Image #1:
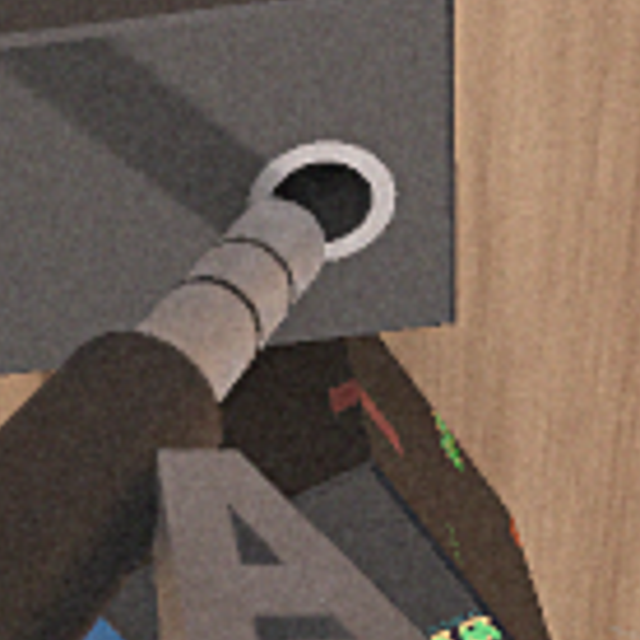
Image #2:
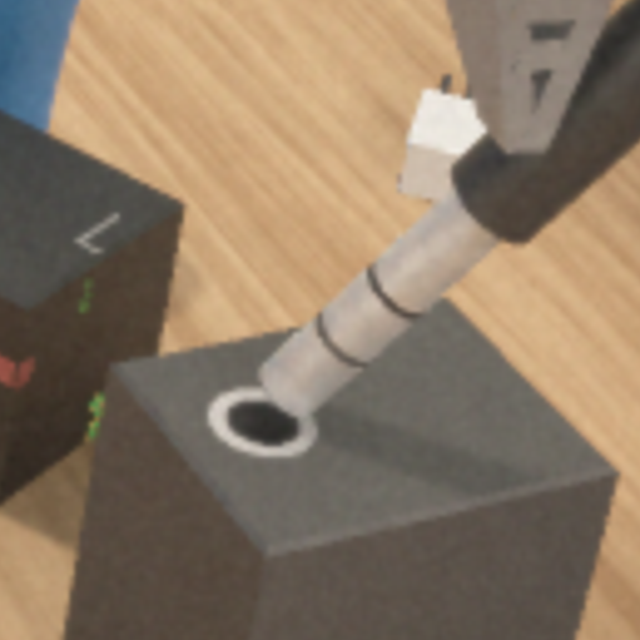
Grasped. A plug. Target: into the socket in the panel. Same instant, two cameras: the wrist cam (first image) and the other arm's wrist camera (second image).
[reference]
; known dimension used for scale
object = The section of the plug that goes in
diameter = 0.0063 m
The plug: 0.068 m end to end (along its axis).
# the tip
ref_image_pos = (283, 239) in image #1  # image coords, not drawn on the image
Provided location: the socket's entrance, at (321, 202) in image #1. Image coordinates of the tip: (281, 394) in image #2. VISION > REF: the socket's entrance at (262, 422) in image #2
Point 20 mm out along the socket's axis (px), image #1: (370, 405)
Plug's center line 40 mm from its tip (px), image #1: (70, 492)
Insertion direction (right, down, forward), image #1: [-0.01, -0.57, 0.82]
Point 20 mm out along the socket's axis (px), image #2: (298, 242)
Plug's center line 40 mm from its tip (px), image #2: (567, 132)
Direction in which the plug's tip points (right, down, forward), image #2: [-0.59, 0.66, 0.47]
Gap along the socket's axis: 1 mm
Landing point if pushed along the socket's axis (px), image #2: (278, 405)
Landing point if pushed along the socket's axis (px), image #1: (281, 228)
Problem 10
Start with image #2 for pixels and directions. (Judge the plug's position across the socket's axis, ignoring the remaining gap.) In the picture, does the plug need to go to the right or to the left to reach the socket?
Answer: It needs to go to the left.
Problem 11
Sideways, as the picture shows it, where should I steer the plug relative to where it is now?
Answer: Further left
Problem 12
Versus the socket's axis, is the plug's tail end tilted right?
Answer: Yes
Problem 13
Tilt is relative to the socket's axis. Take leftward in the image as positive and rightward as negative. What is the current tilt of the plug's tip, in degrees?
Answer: 30°
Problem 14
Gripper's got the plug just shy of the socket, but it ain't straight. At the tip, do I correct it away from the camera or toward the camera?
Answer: Toward
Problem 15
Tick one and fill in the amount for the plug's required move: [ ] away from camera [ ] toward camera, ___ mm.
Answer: Toward camera, 3 mm
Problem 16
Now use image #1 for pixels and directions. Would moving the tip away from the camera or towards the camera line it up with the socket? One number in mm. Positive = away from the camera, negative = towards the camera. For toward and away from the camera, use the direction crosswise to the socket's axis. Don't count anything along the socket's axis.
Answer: -1
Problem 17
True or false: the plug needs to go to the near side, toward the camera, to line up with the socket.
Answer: True
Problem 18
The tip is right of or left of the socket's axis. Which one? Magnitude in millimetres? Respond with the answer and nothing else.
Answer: Left, 3 mm
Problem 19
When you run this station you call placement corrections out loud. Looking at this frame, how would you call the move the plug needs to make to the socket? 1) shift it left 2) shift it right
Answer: 2
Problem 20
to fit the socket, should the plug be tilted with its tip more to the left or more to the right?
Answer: left
